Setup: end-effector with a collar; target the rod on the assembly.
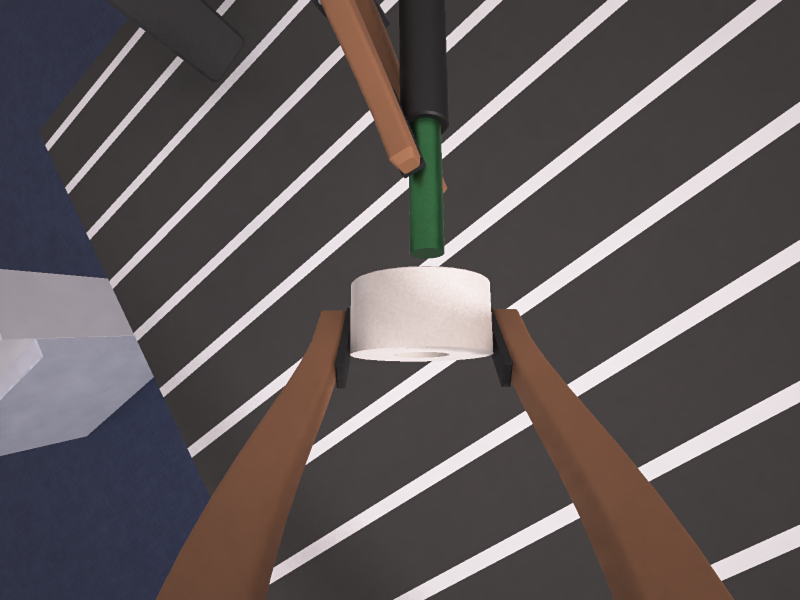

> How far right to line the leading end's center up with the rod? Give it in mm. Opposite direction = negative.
2.2

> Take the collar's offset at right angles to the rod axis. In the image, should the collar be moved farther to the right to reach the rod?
Yes

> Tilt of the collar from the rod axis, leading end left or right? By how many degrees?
0 degrees

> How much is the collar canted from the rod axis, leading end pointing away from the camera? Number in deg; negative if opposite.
0

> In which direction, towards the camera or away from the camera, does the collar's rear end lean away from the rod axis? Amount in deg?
0 degrees
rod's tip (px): [427, 253]
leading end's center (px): [420, 285]
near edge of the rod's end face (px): [427, 248]
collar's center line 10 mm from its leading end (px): [420, 319]
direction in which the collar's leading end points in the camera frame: [-0.01, -0.98, 0.22]

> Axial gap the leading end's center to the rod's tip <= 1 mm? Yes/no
no
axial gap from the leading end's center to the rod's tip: 10.0 mm
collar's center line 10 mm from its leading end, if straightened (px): [420, 319]
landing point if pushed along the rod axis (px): [419, 252]
